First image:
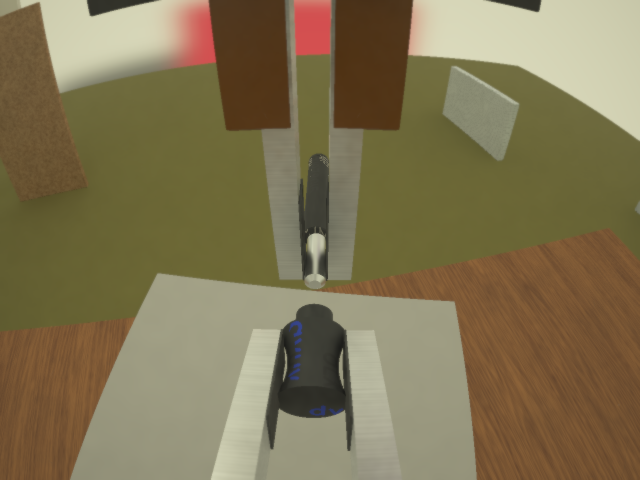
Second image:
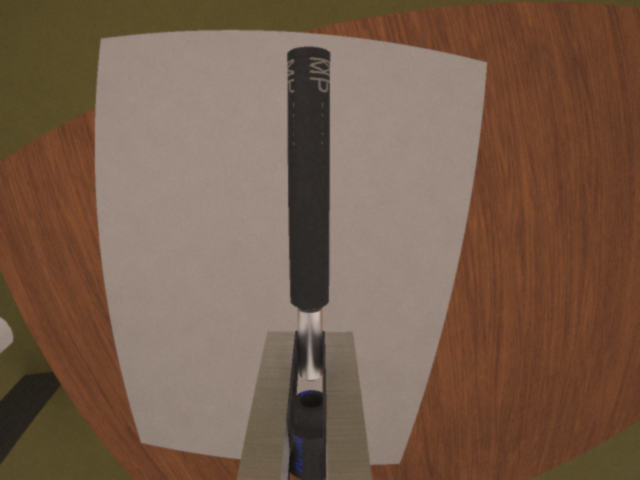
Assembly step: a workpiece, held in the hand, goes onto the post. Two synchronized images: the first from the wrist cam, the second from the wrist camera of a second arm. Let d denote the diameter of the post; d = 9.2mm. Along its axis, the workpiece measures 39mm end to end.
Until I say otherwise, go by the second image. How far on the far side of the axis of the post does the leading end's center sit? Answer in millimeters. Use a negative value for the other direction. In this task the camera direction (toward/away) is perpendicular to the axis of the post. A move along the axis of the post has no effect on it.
3

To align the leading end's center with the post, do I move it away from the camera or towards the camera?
Towards

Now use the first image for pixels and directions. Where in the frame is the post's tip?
(314, 284)

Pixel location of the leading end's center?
(314, 315)

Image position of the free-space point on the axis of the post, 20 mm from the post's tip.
(313, 321)

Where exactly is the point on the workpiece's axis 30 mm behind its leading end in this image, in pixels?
(312, 380)

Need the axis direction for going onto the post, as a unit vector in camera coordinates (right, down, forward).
[0.01, -0.62, 0.79]

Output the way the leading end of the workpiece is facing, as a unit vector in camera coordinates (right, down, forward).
[0.01, -0.62, 0.79]

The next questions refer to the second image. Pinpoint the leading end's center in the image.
(311, 400)

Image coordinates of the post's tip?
(310, 377)

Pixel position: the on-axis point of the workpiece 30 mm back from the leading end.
(312, 448)

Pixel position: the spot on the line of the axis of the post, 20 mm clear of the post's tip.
(311, 415)

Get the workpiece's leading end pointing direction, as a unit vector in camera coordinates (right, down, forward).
[0.00, -0.97, -0.23]

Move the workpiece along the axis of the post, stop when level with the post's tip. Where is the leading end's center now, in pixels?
(311, 372)

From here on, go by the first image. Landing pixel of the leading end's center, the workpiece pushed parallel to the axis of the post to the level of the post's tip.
(315, 290)
